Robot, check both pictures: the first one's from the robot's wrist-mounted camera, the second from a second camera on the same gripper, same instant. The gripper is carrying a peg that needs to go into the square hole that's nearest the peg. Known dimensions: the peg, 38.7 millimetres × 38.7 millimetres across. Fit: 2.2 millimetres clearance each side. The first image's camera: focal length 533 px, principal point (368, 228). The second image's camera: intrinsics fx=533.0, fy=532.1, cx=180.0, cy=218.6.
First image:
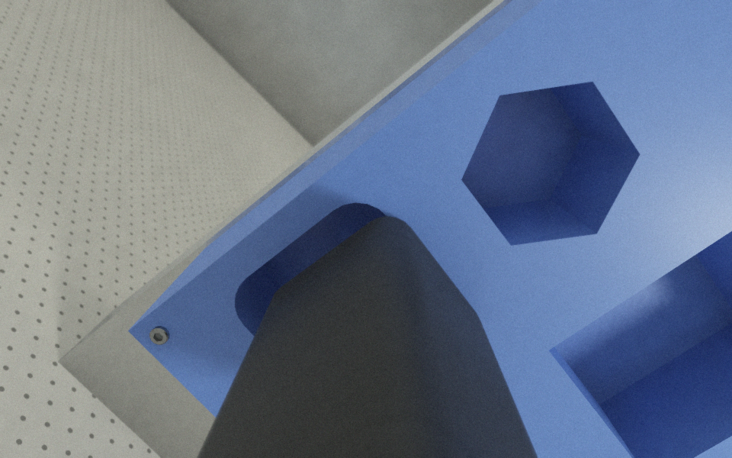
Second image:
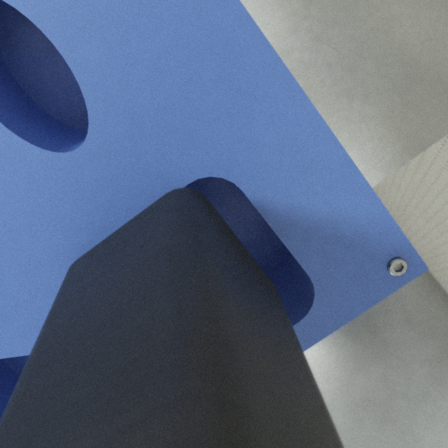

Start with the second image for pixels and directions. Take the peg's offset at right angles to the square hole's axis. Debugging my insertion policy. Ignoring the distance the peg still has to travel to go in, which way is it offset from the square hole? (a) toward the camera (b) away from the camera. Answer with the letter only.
a
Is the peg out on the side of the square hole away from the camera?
No
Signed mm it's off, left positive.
6.4 mm
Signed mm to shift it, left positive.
-6.4 mm
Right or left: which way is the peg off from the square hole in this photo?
It's off to the left.
